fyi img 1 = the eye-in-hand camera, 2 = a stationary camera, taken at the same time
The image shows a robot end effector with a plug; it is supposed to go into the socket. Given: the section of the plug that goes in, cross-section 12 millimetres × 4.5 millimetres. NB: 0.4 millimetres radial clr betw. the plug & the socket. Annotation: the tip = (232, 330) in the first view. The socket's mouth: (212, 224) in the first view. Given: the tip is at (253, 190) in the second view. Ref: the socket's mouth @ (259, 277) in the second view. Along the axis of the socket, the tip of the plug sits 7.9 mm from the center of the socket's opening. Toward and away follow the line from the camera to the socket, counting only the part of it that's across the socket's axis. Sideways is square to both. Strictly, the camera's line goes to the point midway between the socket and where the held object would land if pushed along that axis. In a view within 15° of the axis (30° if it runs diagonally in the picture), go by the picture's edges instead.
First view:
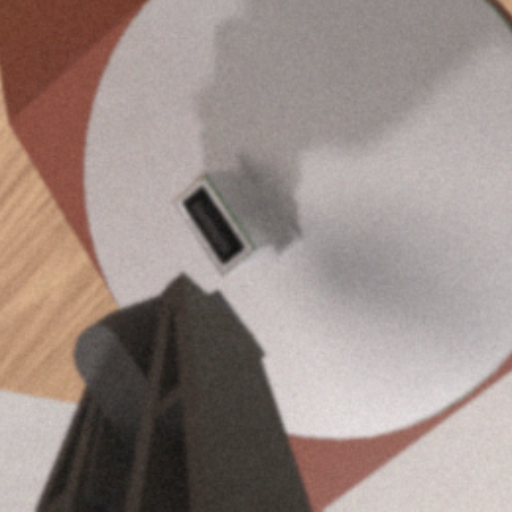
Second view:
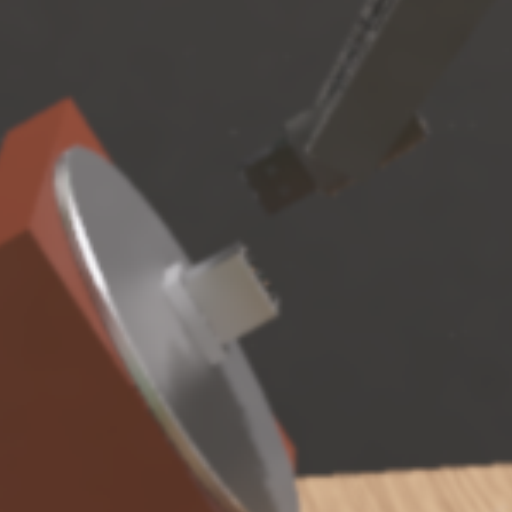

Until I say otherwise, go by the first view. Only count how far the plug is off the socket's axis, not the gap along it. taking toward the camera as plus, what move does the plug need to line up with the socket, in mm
-0.7 mm

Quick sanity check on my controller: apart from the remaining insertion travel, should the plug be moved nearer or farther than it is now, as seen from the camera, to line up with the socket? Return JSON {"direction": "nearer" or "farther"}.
{"direction": "farther"}

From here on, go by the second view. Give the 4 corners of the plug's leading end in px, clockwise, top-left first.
(238, 162), (268, 210), (268, 217), (238, 170)

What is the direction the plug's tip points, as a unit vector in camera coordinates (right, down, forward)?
[-0.87, 0.49, 0.06]

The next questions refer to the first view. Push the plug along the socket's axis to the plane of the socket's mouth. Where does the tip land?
(250, 320)

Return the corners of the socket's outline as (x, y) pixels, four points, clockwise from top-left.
(180, 202), (202, 183), (246, 247), (223, 267)

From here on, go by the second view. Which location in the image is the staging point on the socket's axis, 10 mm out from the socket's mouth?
(301, 253)

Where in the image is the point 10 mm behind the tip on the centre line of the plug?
(295, 166)

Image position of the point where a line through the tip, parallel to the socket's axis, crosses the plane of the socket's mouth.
(220, 209)

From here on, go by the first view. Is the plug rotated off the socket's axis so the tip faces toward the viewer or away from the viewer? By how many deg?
0°

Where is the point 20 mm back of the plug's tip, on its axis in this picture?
(178, 358)

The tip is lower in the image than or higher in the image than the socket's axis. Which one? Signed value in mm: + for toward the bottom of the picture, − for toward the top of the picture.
16.0

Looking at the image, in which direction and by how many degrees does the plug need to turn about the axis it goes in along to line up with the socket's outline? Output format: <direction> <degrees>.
clockwise 4
